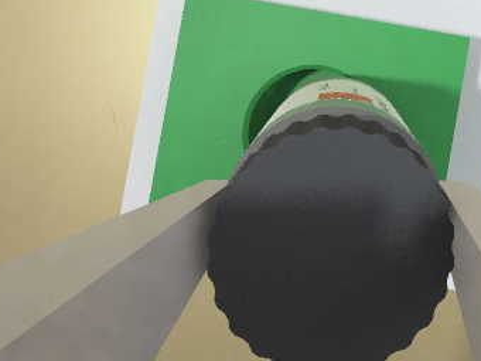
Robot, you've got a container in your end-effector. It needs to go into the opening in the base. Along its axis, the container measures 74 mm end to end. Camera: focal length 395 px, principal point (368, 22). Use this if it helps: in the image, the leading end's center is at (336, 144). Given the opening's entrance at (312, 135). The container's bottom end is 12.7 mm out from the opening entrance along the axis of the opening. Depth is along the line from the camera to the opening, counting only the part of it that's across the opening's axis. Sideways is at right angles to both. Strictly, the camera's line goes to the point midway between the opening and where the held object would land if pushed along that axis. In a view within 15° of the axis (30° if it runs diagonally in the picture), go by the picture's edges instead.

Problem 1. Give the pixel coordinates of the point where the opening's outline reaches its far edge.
(284, 195)
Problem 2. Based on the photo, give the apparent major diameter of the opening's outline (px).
133
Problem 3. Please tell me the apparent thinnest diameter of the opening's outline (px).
131
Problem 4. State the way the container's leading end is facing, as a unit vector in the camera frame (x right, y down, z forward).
[-0.07, 0.02, 1.00]
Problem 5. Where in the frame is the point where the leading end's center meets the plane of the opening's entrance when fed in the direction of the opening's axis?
(339, 135)
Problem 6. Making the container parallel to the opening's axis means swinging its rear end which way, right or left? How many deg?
5 degrees left
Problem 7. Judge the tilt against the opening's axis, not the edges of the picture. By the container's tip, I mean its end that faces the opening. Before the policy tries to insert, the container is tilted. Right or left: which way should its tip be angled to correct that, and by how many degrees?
Right, 5 degrees
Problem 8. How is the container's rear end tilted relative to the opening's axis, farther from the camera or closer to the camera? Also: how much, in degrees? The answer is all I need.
2 degrees closer
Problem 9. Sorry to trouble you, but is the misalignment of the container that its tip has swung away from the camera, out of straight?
Yes
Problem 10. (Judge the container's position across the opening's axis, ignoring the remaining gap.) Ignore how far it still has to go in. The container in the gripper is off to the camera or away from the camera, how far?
To the camera, 5 mm.
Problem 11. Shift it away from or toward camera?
Away
